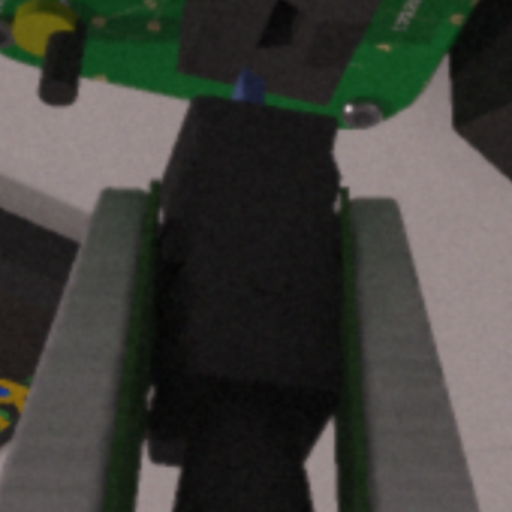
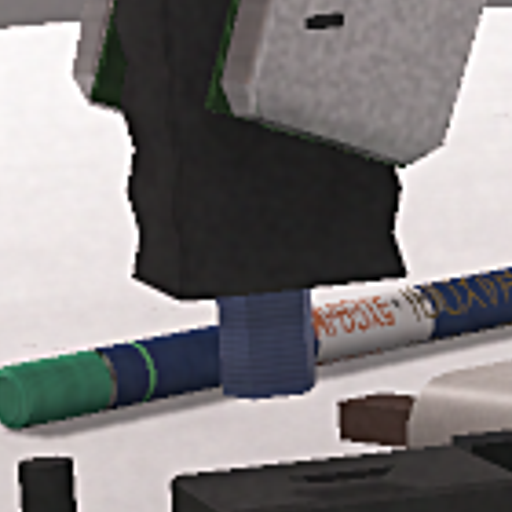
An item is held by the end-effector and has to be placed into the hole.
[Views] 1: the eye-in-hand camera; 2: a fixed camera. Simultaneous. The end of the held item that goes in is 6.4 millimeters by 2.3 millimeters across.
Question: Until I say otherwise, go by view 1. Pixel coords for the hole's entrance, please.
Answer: (282, 26)
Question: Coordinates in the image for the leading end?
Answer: (246, 91)
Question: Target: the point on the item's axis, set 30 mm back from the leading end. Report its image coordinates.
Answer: (243, 393)
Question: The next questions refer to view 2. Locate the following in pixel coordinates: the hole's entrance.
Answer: (345, 476)
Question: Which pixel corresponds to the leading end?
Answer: (275, 393)
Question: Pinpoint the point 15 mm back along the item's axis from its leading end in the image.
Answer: (259, 163)
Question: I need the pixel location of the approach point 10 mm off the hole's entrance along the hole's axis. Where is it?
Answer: (333, 320)
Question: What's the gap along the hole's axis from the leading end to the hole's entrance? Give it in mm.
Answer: 5 mm
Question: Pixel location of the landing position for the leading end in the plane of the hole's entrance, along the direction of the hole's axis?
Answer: (282, 477)
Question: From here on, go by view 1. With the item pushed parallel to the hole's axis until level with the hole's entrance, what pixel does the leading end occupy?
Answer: (249, 46)
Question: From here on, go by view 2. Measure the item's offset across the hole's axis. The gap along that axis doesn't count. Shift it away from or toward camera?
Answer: Toward
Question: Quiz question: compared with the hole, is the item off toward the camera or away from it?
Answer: Away from it
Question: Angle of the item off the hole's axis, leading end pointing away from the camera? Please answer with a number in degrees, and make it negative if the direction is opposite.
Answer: 2
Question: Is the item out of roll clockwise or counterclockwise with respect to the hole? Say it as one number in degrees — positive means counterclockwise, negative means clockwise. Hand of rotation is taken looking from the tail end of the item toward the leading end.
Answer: 2
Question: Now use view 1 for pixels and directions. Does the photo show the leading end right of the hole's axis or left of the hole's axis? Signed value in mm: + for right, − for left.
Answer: -3
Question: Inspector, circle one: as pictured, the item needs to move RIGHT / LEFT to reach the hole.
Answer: Right
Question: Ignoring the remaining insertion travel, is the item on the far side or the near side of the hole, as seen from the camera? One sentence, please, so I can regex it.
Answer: It is on the far side.
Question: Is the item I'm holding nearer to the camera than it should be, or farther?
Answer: It's farther than it should be.
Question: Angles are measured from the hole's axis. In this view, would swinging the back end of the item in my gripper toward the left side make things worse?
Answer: No
